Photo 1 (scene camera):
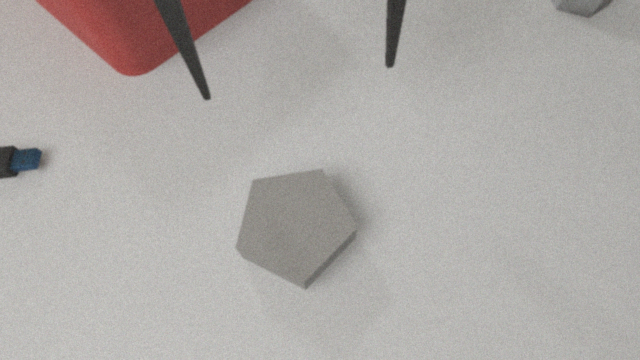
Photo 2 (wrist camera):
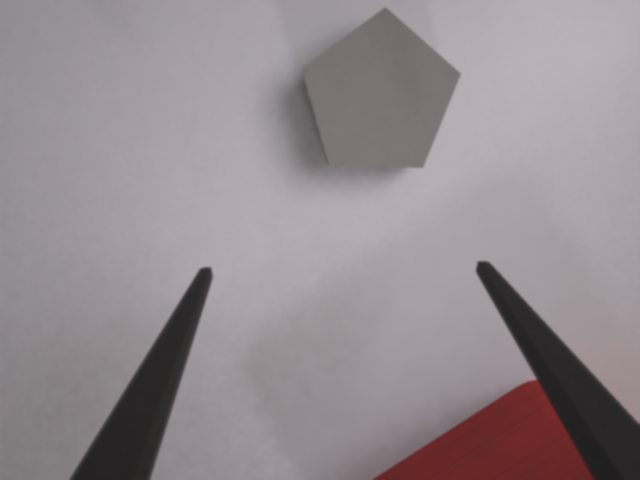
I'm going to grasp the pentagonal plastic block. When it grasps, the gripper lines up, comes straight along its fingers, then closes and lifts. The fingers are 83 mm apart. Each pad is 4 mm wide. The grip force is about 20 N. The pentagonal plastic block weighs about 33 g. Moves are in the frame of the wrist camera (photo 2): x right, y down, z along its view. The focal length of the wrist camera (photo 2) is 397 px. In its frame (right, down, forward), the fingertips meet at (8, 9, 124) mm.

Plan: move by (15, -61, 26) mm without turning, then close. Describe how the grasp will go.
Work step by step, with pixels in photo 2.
Open fingertips: (269, 105) and (488, 101)
Their height above the table: 10 mm
Way in: clear.
The fingers overlap it by 9 mm from their tips.
Width at the pads: 50 mm
Once gripped, the pads press on it about 20° from head-on.
Weight: about 33 g
Center of mass: (376, 101)
The pads can hold that.
Answer: It's held firmly, and lifts cleanly.

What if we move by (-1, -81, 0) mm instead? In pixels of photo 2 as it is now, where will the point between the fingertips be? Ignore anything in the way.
(342, 9)

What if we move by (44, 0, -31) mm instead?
(542, 278)
